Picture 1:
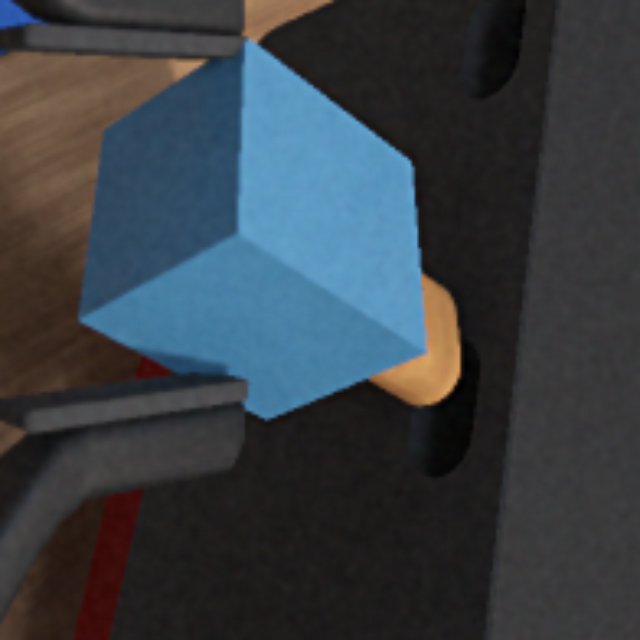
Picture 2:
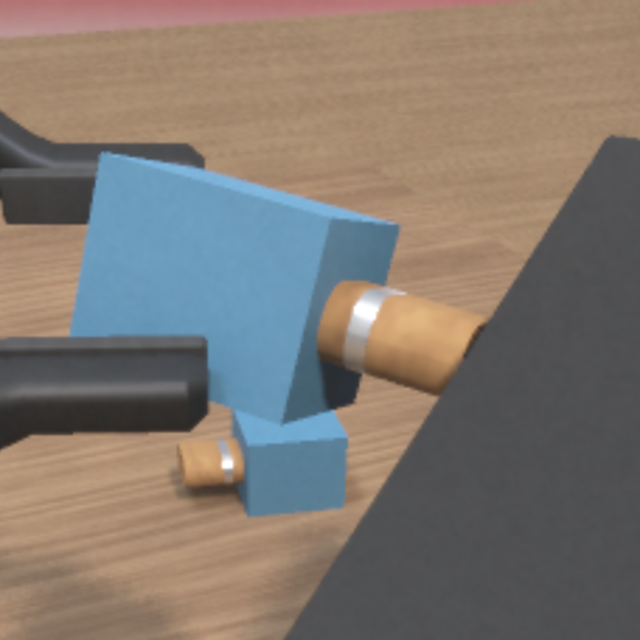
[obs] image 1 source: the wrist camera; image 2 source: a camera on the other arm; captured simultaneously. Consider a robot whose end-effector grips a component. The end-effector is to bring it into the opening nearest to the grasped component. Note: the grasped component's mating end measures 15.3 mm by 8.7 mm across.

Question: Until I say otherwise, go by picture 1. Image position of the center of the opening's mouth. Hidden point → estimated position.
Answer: (443, 405)

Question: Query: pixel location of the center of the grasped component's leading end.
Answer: (429, 346)

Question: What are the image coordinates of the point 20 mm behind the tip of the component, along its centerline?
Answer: (313, 272)

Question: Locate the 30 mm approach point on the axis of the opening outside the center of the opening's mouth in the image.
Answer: (240, 319)

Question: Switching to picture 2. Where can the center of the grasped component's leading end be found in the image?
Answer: (476, 361)

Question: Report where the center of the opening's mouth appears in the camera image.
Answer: (493, 386)

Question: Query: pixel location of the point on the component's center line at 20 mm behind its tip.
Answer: (308, 309)

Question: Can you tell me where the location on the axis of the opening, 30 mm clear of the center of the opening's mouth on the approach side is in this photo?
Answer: (224, 338)

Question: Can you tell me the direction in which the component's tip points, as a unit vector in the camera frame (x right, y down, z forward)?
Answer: [0.90, 0.35, -0.25]

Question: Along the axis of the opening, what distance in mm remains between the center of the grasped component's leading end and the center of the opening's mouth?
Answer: 3 mm

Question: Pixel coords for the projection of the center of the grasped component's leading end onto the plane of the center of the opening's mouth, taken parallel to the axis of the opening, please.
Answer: (506, 366)

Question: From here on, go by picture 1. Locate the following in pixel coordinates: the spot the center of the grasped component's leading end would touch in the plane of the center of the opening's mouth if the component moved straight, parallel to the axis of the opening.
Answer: (448, 355)

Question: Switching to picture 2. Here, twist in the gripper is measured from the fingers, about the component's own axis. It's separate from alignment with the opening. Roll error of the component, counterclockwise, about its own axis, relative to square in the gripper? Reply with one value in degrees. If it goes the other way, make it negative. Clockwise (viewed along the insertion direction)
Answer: 29.6

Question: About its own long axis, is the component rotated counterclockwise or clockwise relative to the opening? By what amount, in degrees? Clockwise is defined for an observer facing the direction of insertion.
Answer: 18.5° counterclockwise

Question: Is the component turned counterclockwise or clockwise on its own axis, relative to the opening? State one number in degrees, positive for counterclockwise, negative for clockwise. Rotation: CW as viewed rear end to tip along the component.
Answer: 18.5

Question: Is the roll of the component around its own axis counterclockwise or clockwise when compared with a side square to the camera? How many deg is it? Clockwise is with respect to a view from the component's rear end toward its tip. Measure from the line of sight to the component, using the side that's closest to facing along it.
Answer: 7.2° clockwise

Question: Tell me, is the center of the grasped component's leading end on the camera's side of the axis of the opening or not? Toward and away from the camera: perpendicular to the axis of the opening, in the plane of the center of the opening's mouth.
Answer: No

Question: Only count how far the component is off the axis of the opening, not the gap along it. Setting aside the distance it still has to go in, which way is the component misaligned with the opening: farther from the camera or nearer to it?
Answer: Farther

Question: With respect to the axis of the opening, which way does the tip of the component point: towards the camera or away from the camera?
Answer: Towards

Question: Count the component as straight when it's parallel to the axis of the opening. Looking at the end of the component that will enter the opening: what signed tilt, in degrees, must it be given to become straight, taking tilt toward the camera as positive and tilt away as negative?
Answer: -1.8°
